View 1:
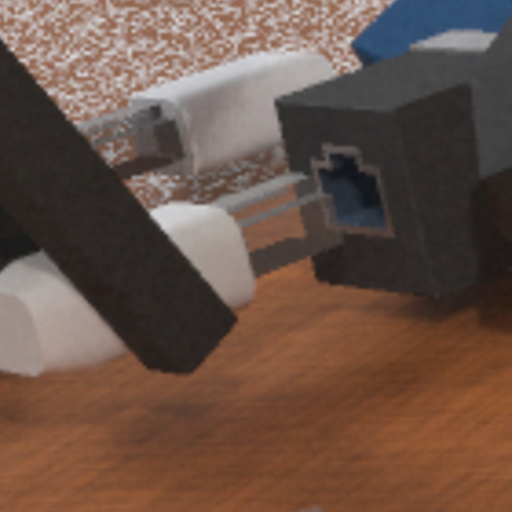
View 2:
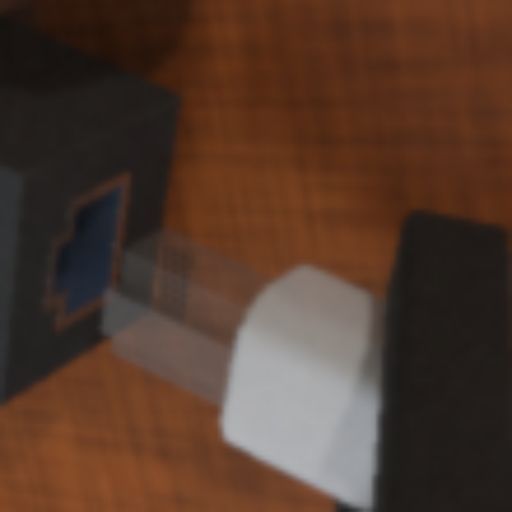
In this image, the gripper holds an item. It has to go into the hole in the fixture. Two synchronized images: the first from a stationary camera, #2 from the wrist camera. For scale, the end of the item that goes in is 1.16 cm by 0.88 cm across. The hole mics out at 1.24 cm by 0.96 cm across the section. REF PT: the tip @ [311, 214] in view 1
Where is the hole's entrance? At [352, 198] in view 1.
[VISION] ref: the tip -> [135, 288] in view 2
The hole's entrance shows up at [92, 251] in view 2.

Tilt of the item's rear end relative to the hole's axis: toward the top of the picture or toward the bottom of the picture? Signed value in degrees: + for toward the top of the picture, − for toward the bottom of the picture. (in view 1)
0
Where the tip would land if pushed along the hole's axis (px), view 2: [95, 268]
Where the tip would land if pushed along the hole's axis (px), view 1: [343, 202]
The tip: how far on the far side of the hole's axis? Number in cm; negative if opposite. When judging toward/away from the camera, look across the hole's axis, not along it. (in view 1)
0.23
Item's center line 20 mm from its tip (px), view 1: [178, 267]
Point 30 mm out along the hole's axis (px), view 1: [151, 275]
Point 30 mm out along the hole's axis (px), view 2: [354, 380]
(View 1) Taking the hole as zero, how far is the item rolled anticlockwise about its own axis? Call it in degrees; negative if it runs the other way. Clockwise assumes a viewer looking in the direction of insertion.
0
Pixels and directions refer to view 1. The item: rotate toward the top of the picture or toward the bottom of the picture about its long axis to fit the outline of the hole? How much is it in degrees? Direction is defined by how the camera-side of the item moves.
0°
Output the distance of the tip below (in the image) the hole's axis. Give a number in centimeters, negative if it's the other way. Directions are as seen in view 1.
0.01
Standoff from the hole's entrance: 0.49 cm
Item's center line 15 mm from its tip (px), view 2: [264, 351]
